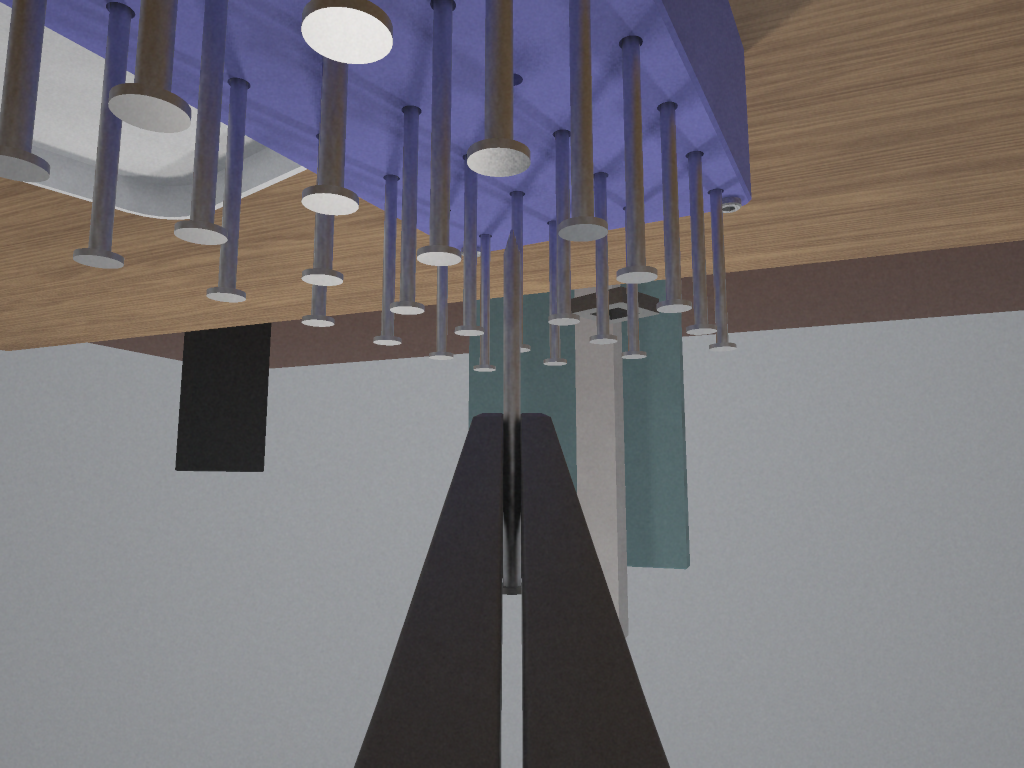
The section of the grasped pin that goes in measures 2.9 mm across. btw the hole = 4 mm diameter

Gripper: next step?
It's lined up and straight, so push it straight in.
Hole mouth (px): (511, 79)
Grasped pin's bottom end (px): (511, 229)
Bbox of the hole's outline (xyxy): [501, 73, 522, 85]
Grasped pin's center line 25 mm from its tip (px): (511, 370)
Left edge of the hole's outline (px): (501, 79)
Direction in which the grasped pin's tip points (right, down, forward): [0.00, -0.99, 0.14]
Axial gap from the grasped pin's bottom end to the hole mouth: 28.5 mm
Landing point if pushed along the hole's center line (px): (512, 78)
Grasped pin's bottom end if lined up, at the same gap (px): (511, 230)
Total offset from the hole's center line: 0.3 mm
